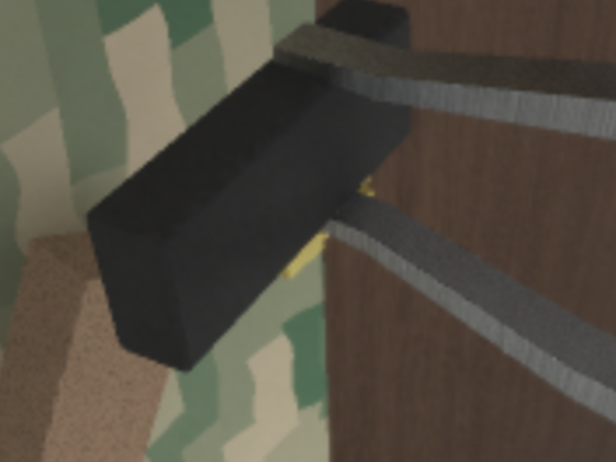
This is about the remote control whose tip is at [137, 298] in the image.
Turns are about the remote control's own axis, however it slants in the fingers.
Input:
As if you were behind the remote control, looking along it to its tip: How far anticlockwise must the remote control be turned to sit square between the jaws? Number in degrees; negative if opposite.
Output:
5.5
